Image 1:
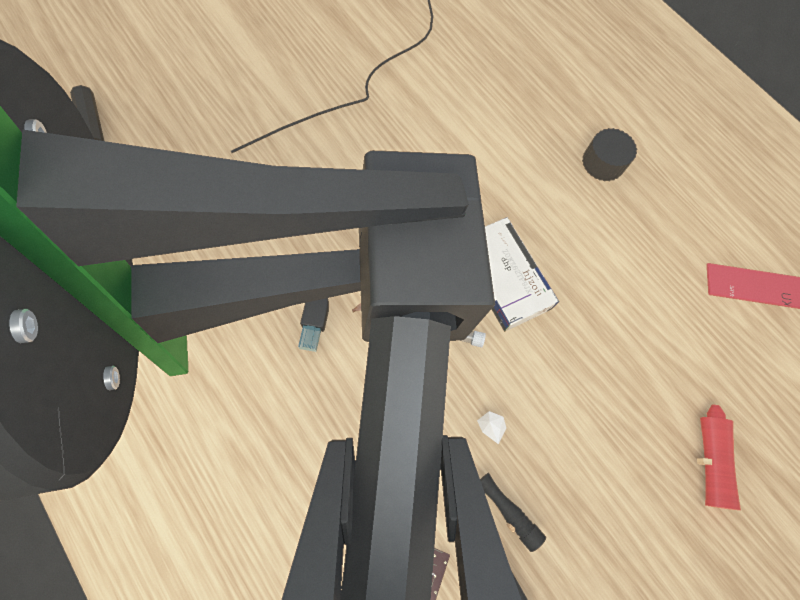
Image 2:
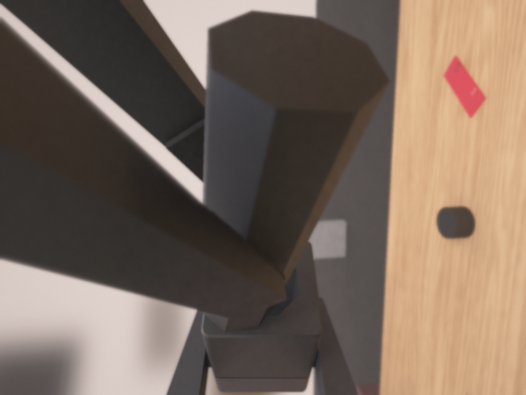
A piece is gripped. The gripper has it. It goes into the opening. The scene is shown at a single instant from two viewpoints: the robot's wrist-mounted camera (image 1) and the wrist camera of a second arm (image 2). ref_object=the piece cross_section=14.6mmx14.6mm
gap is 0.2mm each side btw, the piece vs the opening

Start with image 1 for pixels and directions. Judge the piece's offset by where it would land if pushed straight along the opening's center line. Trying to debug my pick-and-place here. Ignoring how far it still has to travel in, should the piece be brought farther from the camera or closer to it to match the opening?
Farther

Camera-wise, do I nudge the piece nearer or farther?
farther

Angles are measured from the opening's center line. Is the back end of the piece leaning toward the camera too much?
No

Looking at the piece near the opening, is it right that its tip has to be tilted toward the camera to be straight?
No

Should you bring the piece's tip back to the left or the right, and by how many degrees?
The left, 9°

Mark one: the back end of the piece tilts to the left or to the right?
left
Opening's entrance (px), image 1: [423, 325]
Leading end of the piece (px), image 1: [410, 325]
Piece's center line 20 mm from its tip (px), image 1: [400, 434]
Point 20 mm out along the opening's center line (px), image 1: [431, 427]
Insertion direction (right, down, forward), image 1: [-0.06, -0.93, 0.36]
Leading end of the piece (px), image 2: [237, 293]
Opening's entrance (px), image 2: [262, 282]
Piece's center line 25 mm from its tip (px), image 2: [255, 224]
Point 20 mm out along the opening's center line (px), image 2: [262, 218]
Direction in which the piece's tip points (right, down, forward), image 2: [-0.15, 0.61, 0.78]
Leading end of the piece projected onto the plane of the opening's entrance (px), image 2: [238, 297]
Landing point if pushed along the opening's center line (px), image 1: [410, 316]

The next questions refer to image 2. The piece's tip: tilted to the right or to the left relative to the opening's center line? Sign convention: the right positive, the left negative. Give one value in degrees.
-8

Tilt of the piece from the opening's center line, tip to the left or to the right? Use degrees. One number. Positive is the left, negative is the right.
8
